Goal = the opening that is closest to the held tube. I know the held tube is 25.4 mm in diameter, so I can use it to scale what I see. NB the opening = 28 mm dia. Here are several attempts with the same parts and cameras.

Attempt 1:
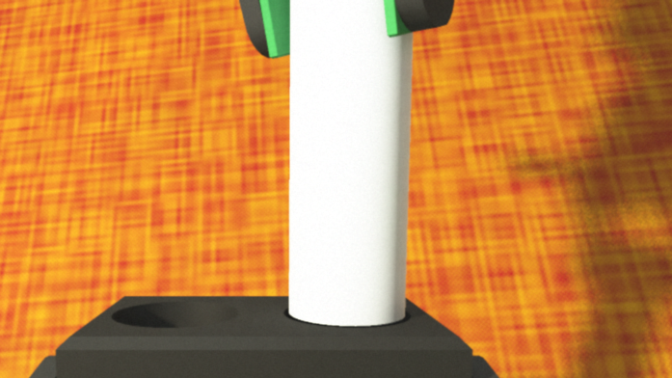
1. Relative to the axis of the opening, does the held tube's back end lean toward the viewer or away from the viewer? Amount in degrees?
0°

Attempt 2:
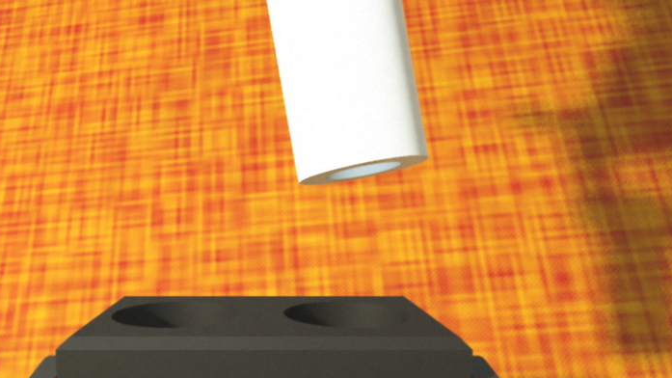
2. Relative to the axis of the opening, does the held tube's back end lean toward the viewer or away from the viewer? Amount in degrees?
Away, 5°

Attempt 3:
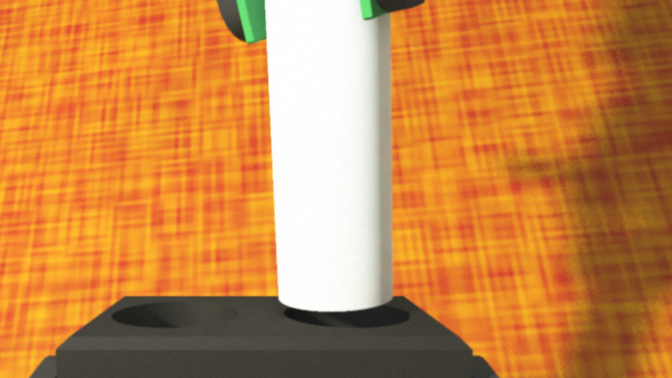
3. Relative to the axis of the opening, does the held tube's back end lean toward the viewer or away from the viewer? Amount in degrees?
Toward, 4°

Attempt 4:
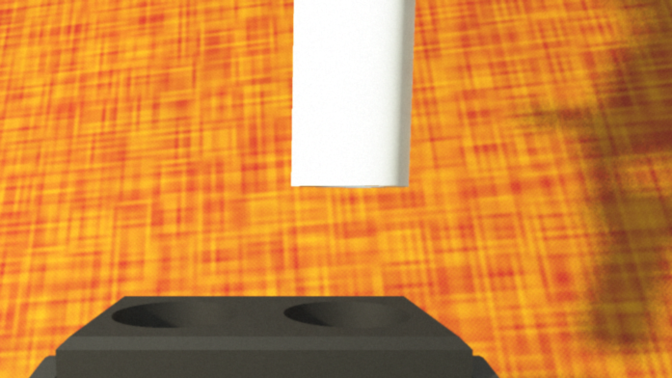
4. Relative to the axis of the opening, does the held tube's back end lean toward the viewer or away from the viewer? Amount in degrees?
Away, 1°

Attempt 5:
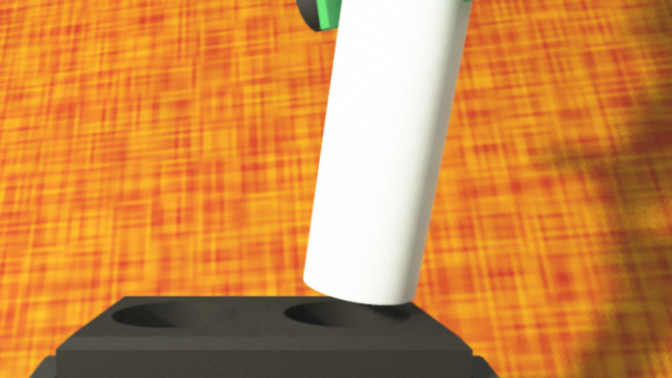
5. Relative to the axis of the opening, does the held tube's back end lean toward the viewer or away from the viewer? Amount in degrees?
Toward, 7°

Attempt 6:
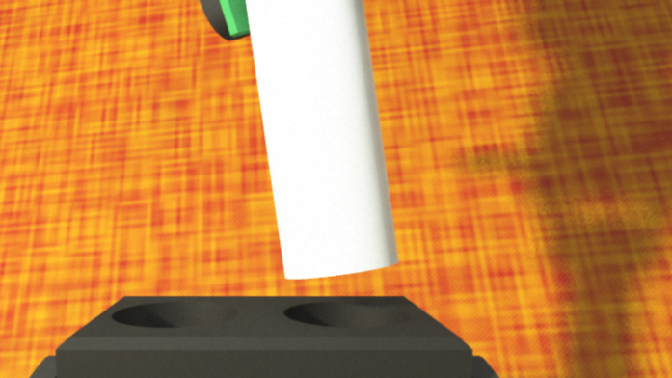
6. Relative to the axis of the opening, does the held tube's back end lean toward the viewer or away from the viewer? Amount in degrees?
Away, 3°

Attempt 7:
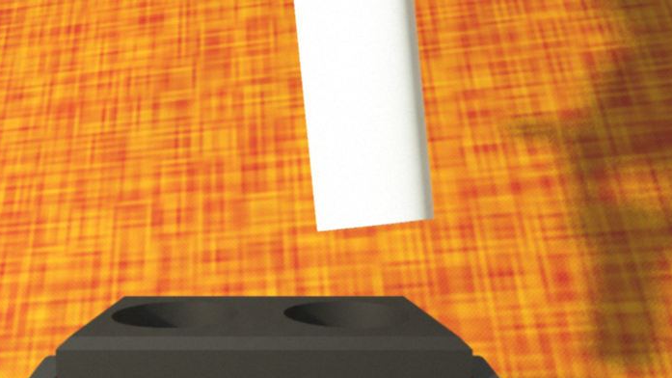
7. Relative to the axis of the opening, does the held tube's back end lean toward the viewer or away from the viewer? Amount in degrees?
Away, 4°
